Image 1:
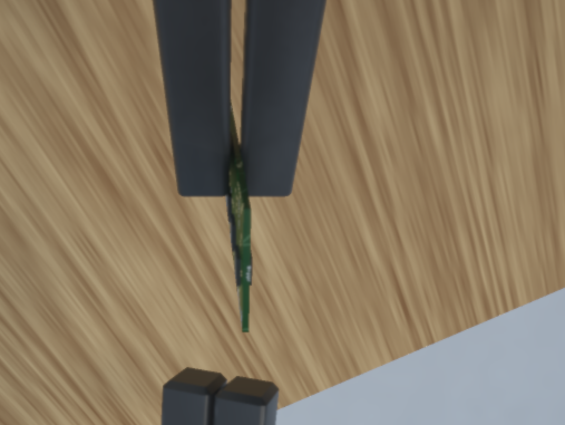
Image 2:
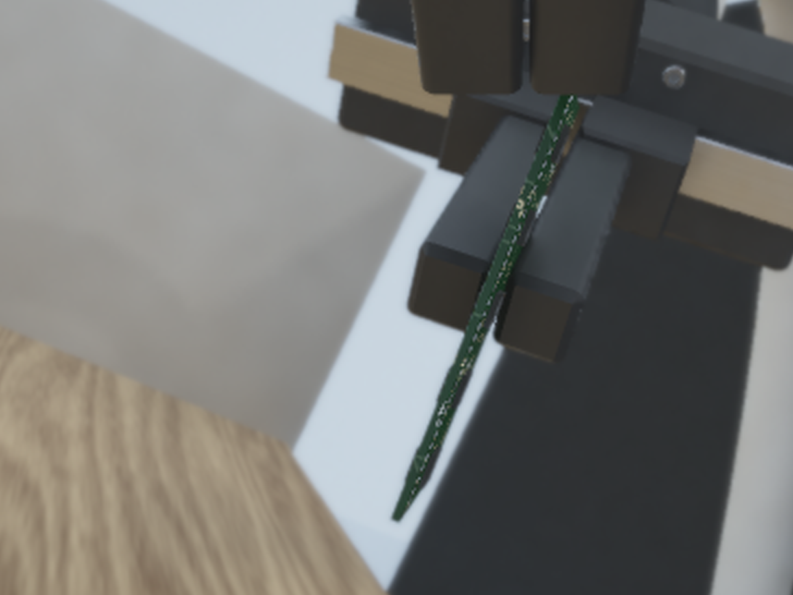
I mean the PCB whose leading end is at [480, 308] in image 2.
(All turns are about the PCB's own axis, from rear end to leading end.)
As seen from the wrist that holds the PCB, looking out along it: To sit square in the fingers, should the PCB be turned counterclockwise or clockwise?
Clockwise
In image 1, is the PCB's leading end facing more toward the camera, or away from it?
Away
